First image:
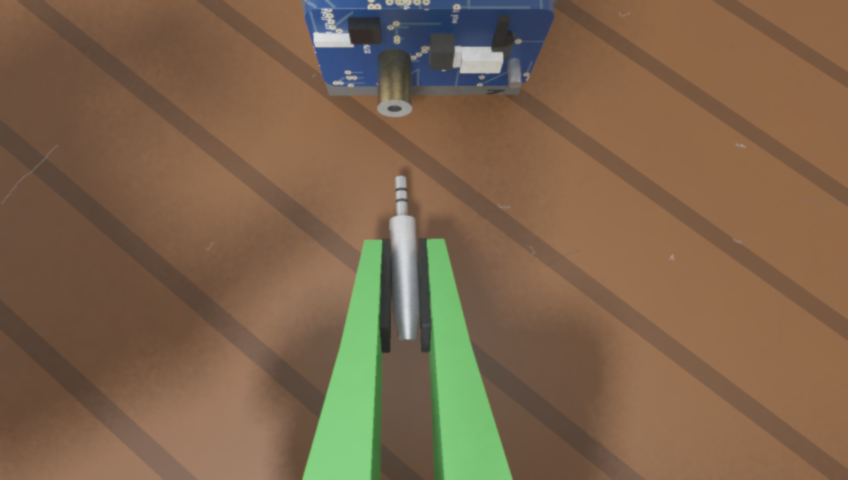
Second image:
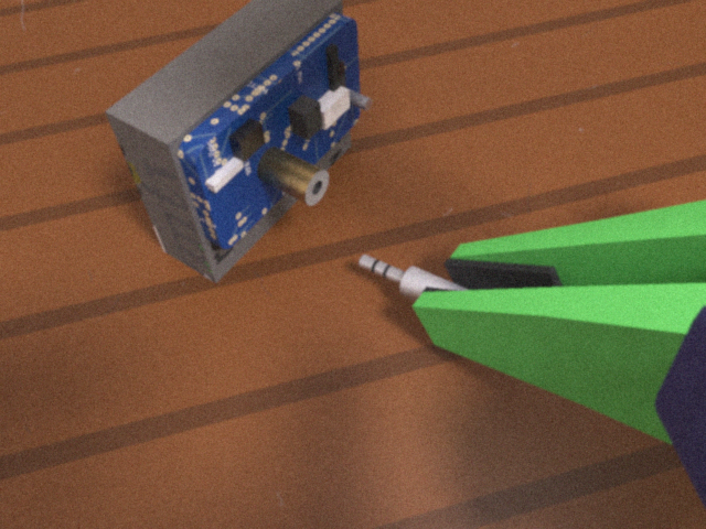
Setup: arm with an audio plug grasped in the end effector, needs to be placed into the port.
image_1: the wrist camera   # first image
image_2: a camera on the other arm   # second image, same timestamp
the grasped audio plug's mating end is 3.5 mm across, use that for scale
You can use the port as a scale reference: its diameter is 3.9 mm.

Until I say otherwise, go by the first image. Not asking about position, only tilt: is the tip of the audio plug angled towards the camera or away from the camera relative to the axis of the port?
Away

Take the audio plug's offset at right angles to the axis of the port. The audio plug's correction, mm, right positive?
-1 mm

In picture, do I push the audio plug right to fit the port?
No

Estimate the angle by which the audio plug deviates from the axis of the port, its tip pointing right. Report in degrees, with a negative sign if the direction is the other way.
-2

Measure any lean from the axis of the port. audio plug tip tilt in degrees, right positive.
-2

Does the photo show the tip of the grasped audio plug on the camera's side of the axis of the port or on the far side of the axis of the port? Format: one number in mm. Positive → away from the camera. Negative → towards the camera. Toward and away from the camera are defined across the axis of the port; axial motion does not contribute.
22

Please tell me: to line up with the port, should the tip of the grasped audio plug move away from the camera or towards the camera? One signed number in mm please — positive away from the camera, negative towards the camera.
-22
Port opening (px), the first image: [394, 108]
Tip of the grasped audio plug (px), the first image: [400, 177]
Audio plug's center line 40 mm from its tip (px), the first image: [406, 307]
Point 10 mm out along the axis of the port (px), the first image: [394, 143]
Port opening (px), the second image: [317, 187]
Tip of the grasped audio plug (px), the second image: [361, 260]
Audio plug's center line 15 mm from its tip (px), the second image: [411, 281]
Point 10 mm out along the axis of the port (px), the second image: [351, 204]
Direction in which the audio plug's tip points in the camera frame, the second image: [-0.82, -0.36, 0.44]
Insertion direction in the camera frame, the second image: [-0.81, -0.44, 0.39]
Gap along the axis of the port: 11 mm
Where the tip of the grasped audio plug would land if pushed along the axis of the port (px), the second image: [326, 241]
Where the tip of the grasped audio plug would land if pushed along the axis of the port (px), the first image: [400, 142]
